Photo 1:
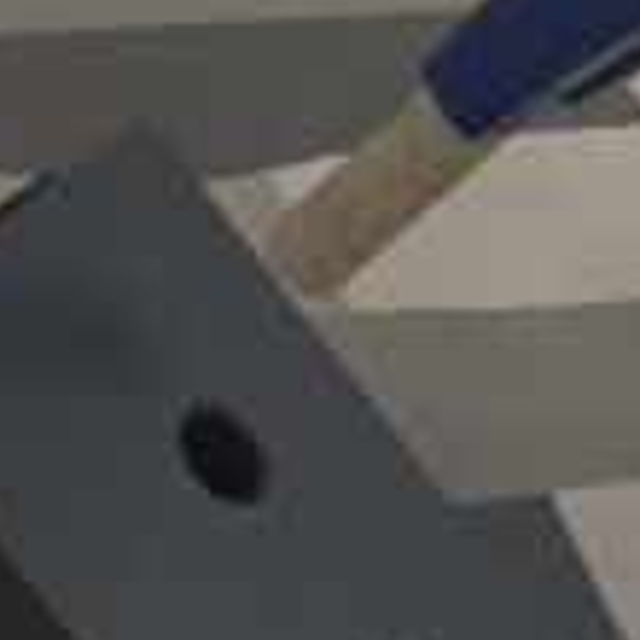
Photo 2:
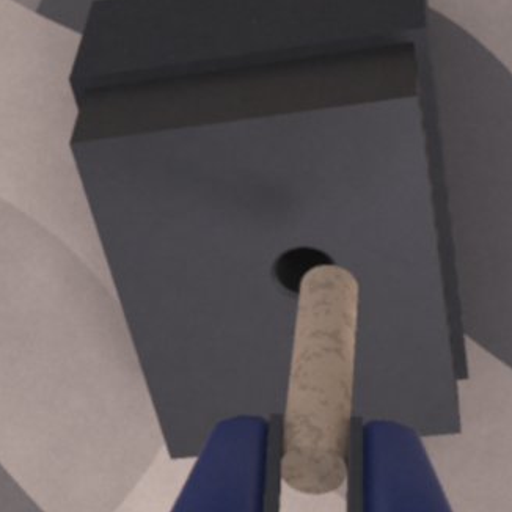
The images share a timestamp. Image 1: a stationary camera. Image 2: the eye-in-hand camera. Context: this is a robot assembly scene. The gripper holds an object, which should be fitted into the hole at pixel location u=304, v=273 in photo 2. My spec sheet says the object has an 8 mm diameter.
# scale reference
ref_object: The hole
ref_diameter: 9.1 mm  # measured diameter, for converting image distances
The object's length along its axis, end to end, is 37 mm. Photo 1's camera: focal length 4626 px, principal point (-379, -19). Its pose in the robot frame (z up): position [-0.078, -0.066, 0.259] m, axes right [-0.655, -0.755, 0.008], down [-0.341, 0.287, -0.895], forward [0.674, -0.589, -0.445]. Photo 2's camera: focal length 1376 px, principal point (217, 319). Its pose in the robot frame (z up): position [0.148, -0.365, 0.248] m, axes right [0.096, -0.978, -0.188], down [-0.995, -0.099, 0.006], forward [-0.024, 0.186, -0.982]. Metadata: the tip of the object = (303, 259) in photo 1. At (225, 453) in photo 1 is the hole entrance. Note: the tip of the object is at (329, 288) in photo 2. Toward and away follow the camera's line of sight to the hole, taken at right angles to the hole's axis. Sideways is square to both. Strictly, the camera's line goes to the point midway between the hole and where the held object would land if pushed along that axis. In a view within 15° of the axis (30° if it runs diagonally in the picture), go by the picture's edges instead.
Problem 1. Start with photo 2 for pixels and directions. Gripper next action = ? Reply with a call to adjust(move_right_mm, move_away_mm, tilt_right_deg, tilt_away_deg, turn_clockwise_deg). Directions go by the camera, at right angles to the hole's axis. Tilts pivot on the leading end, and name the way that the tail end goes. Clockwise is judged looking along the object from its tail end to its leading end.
adjust(-3.7, 10.4, 2, 3, 0)
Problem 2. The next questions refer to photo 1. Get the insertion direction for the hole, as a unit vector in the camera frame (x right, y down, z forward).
[-0.52, 0.51, 0.69]
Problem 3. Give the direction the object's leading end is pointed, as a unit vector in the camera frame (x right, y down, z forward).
[-0.46, 0.55, 0.70]
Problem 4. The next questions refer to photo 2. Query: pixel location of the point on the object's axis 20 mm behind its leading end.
(321, 379)
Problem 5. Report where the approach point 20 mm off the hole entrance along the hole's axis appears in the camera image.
(300, 360)
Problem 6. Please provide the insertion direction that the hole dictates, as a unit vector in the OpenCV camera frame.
[0.08, -0.64, 0.76]
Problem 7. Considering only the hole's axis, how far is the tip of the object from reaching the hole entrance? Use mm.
16.3 mm
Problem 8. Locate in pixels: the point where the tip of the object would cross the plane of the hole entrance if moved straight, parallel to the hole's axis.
(330, 219)
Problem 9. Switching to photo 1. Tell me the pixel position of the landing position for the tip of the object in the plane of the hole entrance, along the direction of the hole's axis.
(191, 343)
